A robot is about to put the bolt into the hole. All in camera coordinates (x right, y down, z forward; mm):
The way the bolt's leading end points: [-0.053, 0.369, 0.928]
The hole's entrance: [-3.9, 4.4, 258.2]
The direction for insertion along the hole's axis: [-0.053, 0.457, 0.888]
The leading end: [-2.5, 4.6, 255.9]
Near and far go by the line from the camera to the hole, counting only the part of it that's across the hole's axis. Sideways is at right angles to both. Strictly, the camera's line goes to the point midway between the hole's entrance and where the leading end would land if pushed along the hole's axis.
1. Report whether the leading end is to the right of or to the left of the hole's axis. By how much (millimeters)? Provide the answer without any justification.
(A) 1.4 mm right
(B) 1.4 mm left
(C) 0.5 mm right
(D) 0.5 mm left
A

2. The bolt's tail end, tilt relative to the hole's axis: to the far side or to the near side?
near side

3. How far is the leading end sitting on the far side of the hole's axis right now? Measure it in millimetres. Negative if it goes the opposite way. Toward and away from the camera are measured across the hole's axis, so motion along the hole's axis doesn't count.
-1.1
